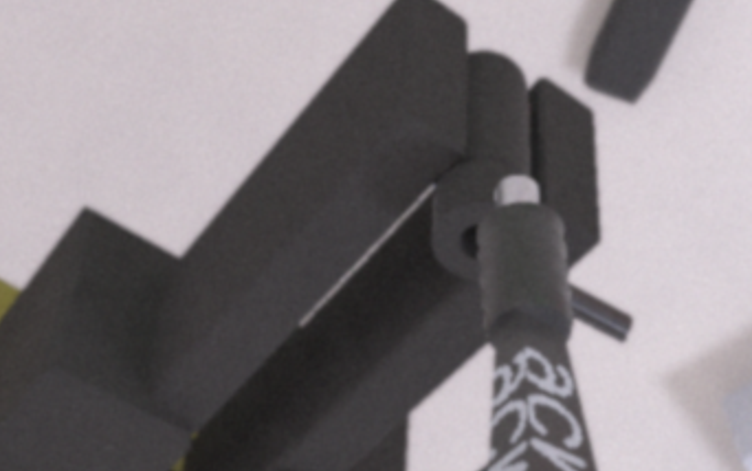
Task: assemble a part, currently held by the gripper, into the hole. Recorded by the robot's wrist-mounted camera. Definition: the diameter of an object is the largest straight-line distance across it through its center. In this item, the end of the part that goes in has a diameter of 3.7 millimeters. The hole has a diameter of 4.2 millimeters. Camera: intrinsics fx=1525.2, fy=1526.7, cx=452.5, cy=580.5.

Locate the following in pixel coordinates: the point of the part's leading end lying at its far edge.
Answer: [516, 207]

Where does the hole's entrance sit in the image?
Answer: [481, 242]

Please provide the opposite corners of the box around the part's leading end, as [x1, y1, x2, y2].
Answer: [494, 174, 537, 207]

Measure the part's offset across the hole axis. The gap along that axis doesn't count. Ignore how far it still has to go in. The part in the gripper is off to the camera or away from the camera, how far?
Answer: To the camera, 8.8 mm.

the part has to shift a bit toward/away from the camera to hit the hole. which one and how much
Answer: away, 8.8 mm

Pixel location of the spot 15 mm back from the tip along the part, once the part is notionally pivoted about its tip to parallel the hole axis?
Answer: [518, 313]

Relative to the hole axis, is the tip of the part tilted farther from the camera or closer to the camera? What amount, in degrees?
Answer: 5° closer

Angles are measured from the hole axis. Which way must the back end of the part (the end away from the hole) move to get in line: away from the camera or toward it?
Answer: Toward it

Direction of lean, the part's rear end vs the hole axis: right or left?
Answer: right

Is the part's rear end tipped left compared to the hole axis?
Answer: no

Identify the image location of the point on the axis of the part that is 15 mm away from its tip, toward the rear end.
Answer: [529, 325]

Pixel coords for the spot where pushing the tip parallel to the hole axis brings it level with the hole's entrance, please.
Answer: [515, 161]

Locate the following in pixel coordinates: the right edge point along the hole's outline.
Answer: [504, 241]

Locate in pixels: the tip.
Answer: [516, 191]

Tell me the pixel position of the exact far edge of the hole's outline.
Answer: [482, 260]

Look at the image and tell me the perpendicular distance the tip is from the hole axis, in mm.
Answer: 9.3
